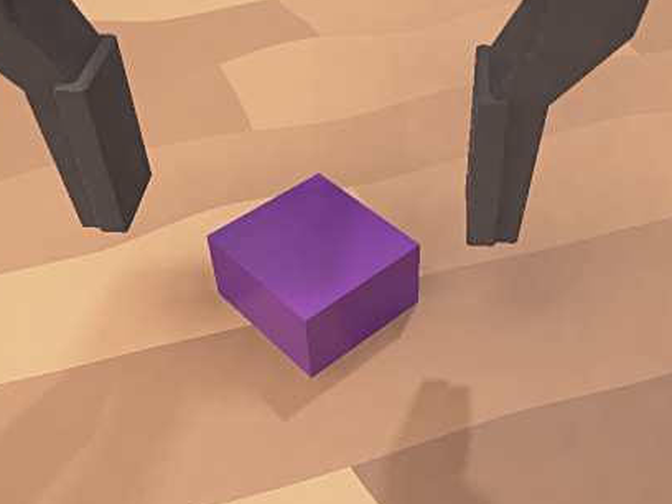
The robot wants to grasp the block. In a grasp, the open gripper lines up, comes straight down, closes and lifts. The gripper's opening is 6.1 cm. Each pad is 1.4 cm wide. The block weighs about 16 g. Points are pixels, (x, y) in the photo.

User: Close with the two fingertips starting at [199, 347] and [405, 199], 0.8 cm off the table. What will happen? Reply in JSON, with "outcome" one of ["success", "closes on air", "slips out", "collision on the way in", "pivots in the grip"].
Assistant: {"outcome": "success"}
